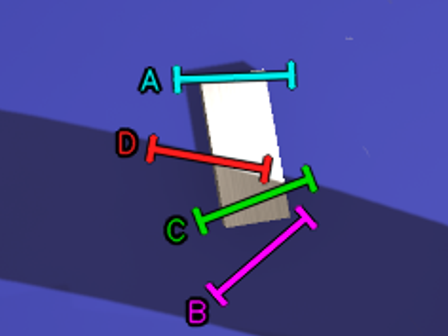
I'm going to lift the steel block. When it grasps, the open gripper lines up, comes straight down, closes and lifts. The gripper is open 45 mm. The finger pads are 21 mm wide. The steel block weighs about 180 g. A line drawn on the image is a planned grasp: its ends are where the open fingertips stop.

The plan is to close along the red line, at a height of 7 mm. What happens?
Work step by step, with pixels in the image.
Open fingertips: (151, 148) and (266, 169)
Way in: a finger hits the steel block at (274, 143).
Answer: A finger hits the steel block on the way in.
